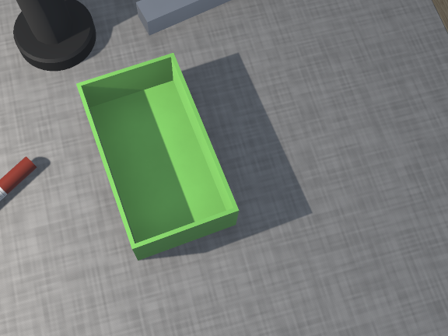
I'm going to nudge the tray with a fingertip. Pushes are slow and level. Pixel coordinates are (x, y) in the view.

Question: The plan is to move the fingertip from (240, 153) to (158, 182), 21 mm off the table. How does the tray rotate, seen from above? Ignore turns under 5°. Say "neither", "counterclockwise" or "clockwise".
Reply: clockwise
